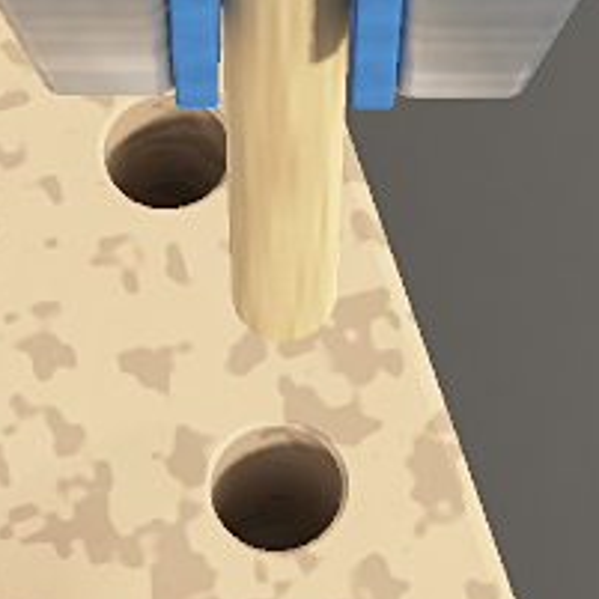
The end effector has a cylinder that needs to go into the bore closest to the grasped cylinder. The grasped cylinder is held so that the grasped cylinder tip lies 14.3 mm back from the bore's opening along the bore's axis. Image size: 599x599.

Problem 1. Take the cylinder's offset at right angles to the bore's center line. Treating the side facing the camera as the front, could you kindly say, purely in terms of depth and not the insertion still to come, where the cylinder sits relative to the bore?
Behind it
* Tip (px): (283, 295)
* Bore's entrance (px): (276, 486)
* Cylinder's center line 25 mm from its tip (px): (285, 23)
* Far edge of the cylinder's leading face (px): (283, 247)
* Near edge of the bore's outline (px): (276, 549)
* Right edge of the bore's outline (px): (342, 486)
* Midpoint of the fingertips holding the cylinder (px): (285, 31)
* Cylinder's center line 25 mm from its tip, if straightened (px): (285, 23)
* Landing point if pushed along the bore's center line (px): (283, 411)
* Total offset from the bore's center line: 4 mm
